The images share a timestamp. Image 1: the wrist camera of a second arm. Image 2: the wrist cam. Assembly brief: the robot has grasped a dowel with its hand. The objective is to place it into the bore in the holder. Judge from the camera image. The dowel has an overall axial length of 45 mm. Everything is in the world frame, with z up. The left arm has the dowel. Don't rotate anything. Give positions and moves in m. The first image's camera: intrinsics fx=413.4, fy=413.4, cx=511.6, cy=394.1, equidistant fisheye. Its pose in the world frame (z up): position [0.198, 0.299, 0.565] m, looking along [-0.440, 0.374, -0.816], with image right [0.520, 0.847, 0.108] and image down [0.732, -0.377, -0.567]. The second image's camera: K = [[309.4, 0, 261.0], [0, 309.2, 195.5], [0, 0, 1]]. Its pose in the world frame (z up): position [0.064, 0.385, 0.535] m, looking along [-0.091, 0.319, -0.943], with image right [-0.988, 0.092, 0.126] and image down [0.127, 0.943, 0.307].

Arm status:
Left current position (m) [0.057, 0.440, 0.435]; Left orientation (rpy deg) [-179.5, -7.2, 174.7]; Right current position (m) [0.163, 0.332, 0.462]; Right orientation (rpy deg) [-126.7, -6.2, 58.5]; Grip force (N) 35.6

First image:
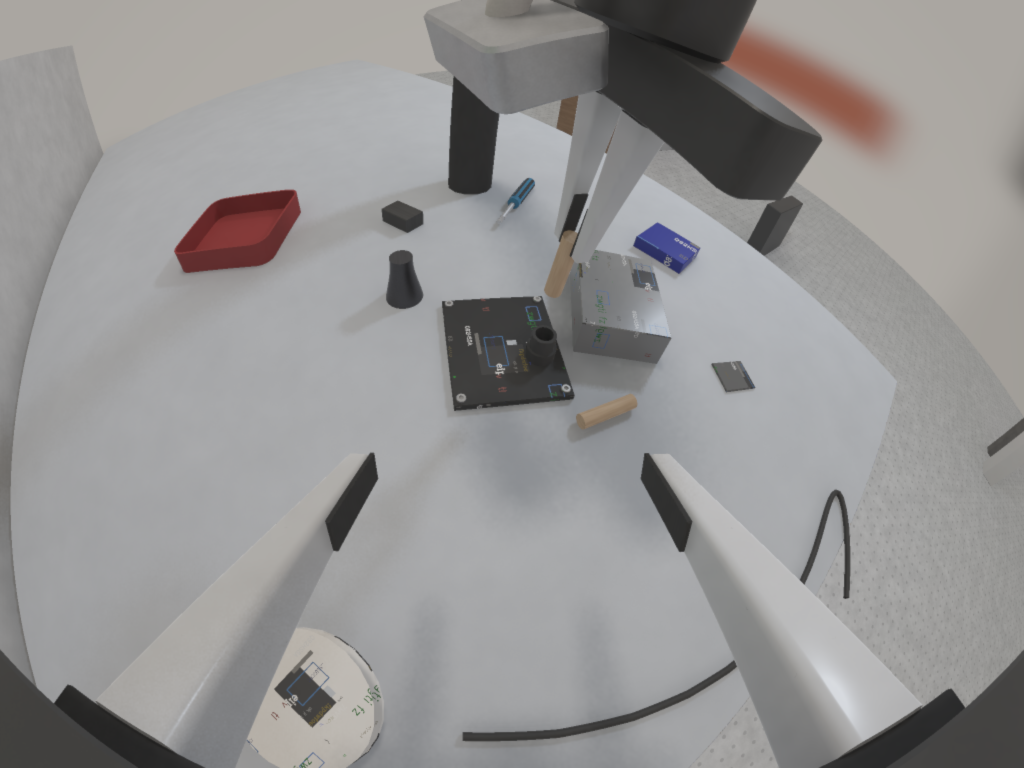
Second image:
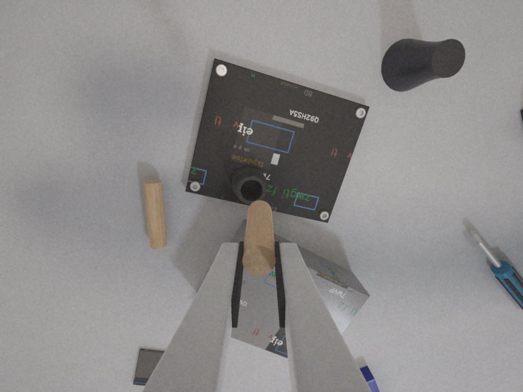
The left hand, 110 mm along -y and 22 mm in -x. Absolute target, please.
[0.035, 0.330, 0.435]

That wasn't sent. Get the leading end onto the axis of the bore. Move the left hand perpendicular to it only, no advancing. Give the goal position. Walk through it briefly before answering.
Now at [0.057, 0.440, 0.435]
Move by [0.000, 0.002, 0.000]
x: 0.057 + 0.000 = 0.057
y: 0.440 + 0.002 = 0.442
z: 0.435 + 0.000 = 0.435
Answer: [0.057, 0.442, 0.435]
